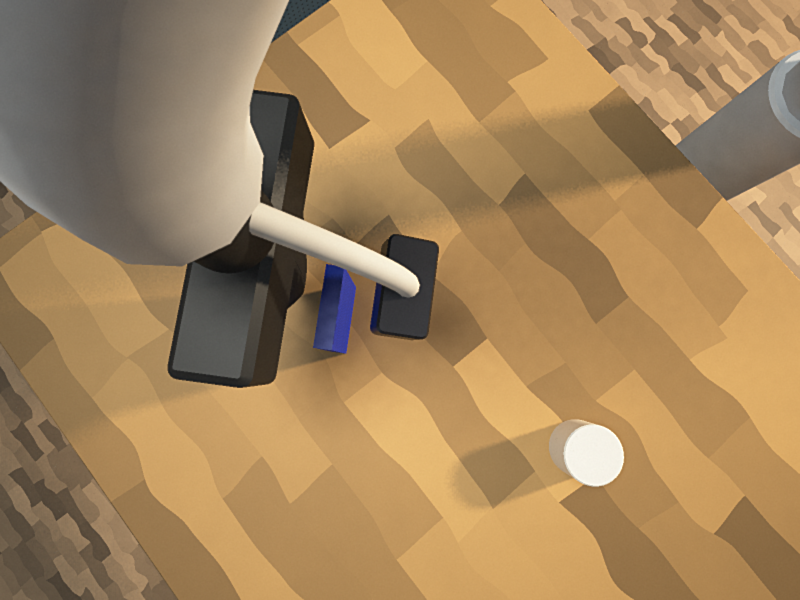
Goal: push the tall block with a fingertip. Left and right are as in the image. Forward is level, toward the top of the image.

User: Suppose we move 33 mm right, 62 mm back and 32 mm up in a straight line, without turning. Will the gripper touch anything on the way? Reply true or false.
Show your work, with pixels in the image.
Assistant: Path of the gripper's tip: [300, 284] to [333, 358]
Height above the table: 11 mm to 43 mm
After 37 mm, a finger hits the tall block at [314, 342].
Answer: true
